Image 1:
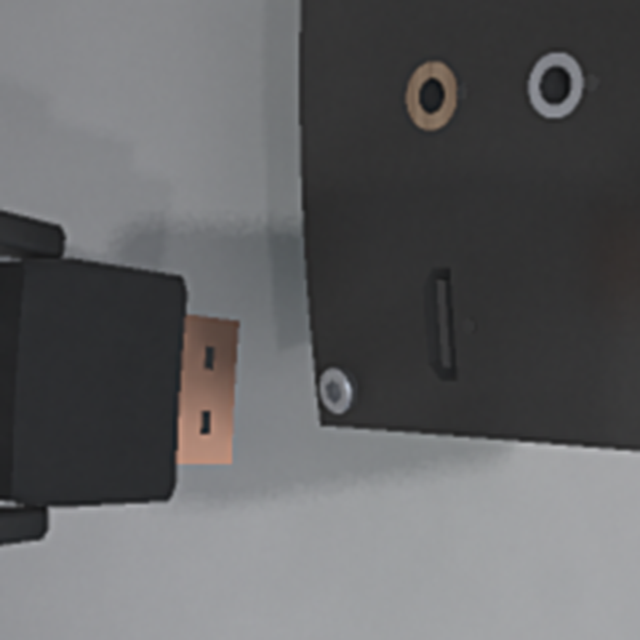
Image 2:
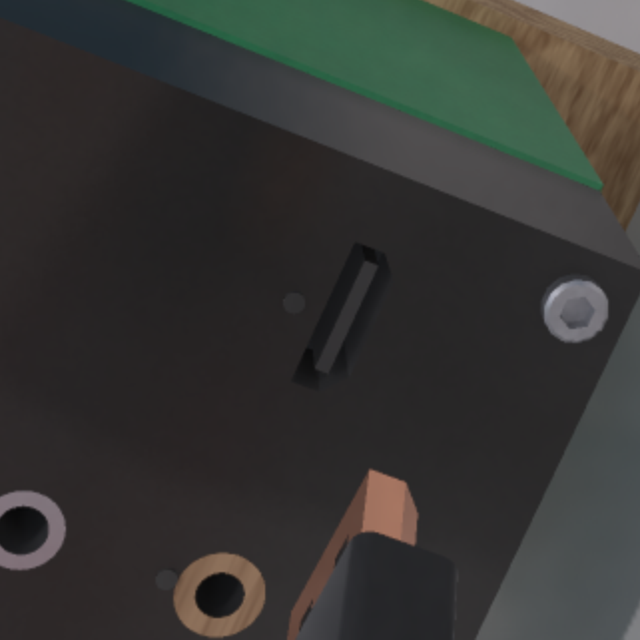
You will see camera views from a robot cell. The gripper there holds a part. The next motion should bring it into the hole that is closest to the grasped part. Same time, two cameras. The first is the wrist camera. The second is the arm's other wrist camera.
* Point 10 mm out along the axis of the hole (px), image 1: [389, 340]
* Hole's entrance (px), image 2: [347, 320]
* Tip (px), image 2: [360, 549]
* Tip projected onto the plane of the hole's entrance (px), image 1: [447, 319]

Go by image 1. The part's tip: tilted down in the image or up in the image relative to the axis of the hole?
Down

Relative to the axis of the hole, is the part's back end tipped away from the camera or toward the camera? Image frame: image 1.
Toward
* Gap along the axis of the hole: 39 mm
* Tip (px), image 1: [222, 391]
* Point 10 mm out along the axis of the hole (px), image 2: [354, 368]
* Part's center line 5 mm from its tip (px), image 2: [353, 604]
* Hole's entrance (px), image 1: [439, 324]

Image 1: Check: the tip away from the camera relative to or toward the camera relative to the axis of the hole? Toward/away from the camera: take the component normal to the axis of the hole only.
Toward

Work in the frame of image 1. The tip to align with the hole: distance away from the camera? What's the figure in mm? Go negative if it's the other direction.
2
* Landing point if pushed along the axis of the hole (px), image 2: [329, 322]
